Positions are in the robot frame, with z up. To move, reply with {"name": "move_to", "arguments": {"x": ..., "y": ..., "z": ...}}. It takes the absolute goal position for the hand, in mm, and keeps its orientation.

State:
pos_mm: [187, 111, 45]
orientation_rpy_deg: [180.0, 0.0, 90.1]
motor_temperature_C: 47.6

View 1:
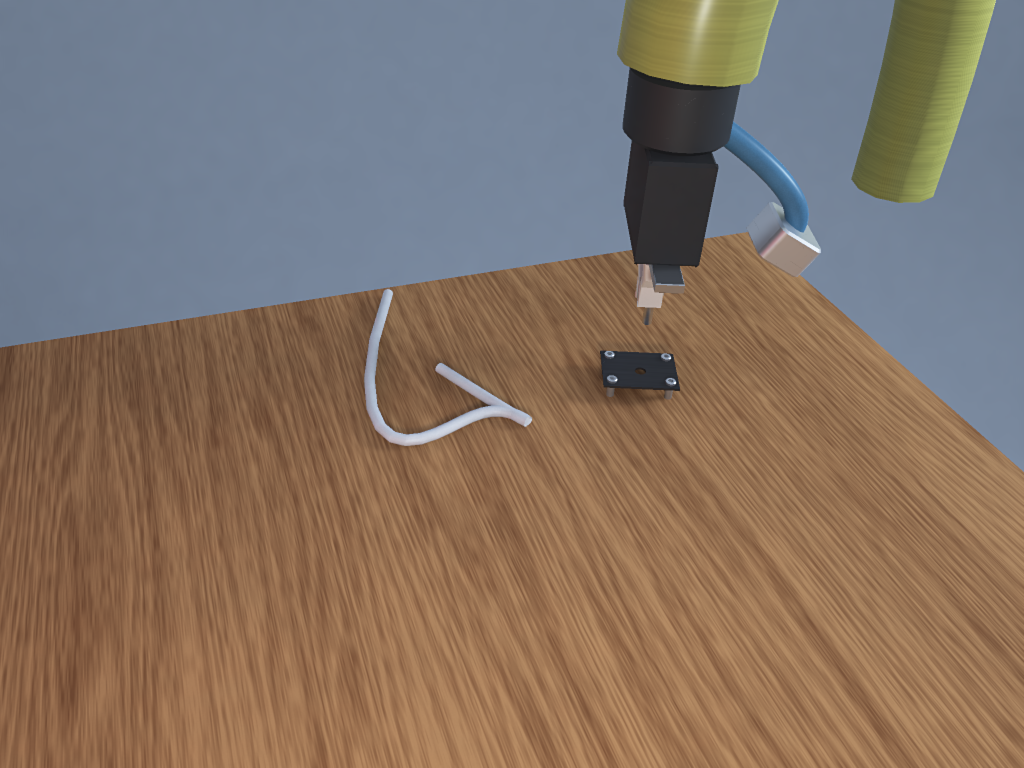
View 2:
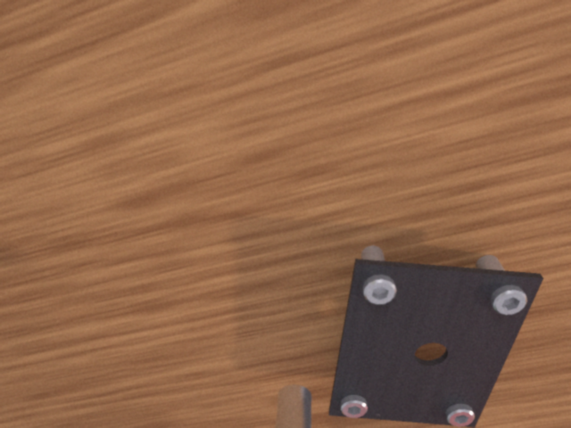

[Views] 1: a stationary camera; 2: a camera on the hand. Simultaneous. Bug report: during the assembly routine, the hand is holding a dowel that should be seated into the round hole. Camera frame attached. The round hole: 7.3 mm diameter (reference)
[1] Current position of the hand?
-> [187, 111, 45]
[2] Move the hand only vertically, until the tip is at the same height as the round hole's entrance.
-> {"name": "move_to", "arguments": {"x": 187, "y": 111, "z": 28}}
